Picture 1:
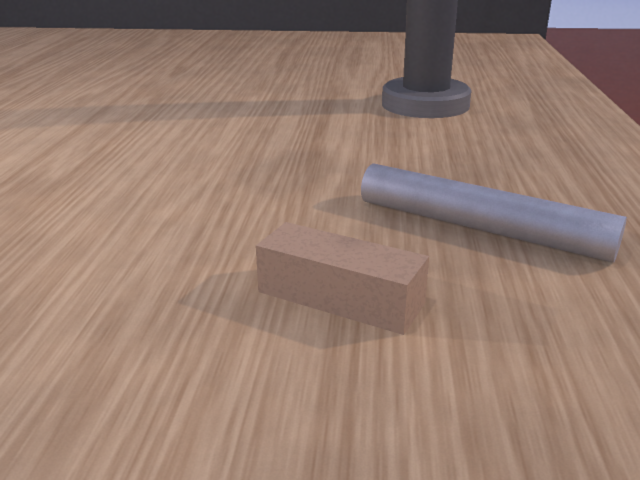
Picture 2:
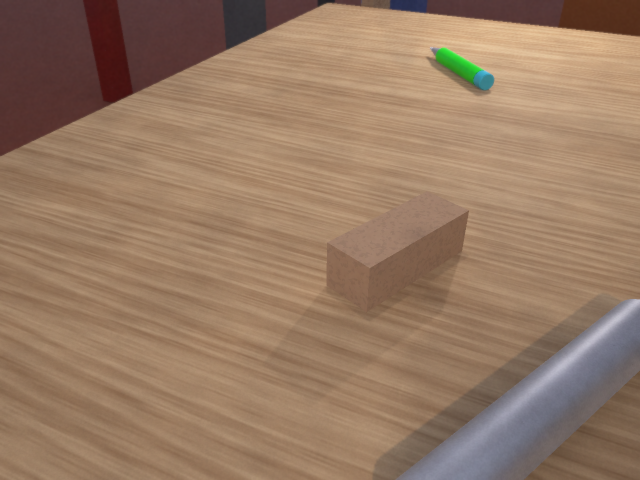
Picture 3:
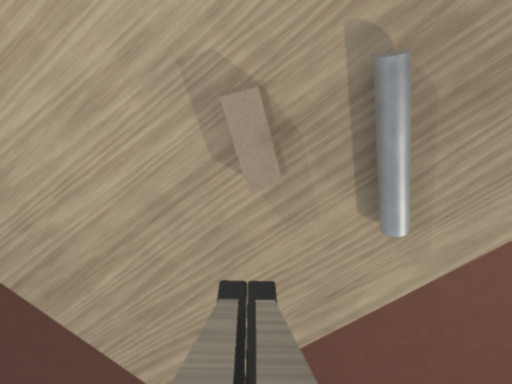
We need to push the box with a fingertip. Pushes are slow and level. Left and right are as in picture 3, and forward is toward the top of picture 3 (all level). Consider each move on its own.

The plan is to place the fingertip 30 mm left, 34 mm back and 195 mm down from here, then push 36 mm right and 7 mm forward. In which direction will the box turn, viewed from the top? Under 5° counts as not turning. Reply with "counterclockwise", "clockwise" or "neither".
counterclockwise

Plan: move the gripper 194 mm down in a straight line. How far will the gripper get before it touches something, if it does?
About 182 mm

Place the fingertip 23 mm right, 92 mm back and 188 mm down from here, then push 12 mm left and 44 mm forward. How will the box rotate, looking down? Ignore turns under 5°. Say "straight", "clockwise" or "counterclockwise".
straight

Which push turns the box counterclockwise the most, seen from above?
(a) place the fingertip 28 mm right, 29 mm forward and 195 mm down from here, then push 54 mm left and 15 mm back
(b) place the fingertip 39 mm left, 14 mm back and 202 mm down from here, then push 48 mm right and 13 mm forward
(a)

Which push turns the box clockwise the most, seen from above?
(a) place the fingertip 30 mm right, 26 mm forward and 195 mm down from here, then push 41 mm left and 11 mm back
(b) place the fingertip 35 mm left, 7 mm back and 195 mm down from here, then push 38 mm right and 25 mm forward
(b)
